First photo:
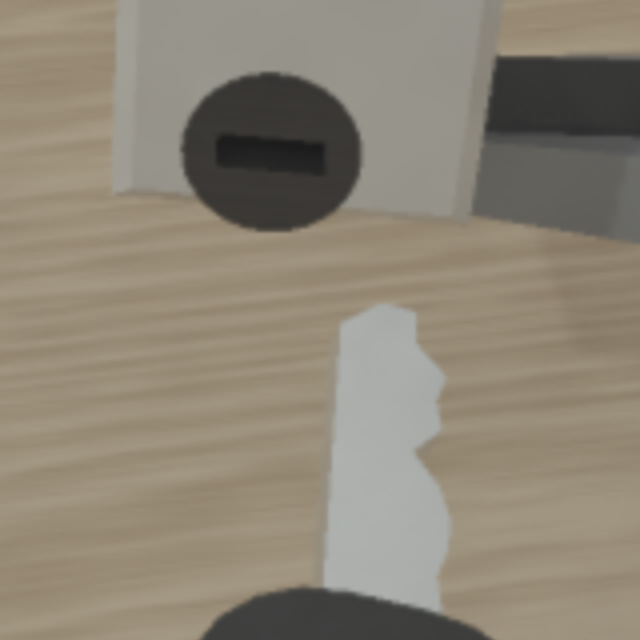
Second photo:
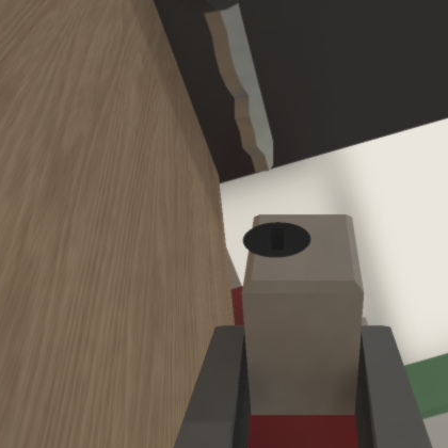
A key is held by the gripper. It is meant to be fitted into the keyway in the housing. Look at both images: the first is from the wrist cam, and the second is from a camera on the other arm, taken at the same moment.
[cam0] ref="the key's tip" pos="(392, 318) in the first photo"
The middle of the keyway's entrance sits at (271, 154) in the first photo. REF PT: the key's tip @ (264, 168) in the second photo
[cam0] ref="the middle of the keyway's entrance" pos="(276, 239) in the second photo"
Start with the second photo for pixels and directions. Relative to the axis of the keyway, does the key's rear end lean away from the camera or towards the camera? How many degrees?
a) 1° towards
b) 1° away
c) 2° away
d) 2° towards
c
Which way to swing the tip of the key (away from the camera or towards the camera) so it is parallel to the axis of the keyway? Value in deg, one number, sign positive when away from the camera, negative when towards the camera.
2
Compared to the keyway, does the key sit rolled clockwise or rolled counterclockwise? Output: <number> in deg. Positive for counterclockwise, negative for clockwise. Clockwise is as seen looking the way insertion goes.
-13
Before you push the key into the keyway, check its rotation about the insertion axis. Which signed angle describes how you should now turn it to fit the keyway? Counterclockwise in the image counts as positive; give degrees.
+13°
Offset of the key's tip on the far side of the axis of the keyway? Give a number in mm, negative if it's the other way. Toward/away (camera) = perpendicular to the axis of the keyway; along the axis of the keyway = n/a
-9.2
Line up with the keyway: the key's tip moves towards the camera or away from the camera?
Away
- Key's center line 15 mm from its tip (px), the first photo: (385, 480)
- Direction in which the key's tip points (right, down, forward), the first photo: [0.02, -0.74, 0.67]
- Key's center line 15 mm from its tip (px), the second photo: (241, 82)
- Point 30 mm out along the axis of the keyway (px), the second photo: (272, 95)
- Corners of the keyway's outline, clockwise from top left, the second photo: (270, 228), (284, 228), (283, 250), (268, 250)
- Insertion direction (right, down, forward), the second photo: [0.00, 0.84, 0.55]
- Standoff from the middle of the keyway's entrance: 20.0 mm
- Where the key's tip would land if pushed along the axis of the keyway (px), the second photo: (268, 263)
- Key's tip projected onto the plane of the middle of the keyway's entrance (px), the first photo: (387, 179)
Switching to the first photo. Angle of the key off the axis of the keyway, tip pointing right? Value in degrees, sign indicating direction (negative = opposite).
3
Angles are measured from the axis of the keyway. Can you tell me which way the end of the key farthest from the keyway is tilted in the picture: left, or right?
Left
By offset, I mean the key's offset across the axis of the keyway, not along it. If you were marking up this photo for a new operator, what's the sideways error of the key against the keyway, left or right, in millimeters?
Right, 9.2 mm
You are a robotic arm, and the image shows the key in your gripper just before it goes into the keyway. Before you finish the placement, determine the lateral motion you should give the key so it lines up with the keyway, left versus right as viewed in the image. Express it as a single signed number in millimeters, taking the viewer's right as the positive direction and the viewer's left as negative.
-9.2 mm
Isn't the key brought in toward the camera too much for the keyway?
No
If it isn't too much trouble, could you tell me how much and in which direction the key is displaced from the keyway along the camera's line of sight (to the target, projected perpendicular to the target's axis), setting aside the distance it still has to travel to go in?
2.0 mm away from the camera
